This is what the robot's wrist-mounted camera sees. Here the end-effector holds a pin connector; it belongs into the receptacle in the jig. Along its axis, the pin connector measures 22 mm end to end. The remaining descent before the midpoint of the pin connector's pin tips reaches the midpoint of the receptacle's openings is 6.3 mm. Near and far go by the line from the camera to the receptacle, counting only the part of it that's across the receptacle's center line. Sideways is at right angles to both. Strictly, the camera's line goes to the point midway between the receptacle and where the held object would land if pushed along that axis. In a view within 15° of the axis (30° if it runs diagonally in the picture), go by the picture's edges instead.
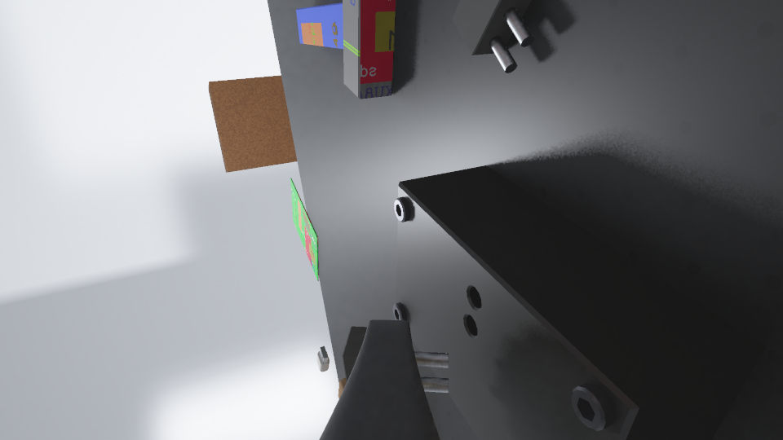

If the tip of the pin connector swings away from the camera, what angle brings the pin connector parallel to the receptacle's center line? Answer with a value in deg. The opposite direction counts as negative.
+25

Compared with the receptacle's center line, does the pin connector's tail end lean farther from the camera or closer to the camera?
farther

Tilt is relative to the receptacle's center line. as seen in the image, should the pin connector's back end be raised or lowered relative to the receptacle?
it should be lowered.

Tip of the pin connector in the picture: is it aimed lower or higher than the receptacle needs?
lower

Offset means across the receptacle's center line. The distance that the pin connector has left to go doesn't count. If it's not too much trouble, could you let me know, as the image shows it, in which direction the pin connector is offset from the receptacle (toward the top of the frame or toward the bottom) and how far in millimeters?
Toward the bottom of the frame, 11 mm

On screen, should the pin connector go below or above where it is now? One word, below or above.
above

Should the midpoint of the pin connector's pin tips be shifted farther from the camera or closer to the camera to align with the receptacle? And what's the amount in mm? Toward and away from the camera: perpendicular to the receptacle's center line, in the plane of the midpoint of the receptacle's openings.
closer, 9 mm

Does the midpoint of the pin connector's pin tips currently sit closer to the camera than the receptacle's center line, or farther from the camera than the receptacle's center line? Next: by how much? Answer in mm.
farther, 9 mm

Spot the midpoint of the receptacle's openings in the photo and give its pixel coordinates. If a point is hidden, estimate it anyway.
(472, 312)

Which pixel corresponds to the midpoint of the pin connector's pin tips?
(448, 373)

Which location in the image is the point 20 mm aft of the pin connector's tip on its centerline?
(360, 368)

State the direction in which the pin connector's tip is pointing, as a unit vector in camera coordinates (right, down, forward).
[0.99, 0.01, -0.15]

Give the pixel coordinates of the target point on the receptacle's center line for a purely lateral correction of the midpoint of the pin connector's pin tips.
(446, 320)

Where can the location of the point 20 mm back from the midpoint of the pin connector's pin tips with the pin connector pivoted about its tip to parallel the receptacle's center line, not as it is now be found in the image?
(364, 404)

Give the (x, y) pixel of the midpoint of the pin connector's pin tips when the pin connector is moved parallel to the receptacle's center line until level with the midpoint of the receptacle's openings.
(472, 364)
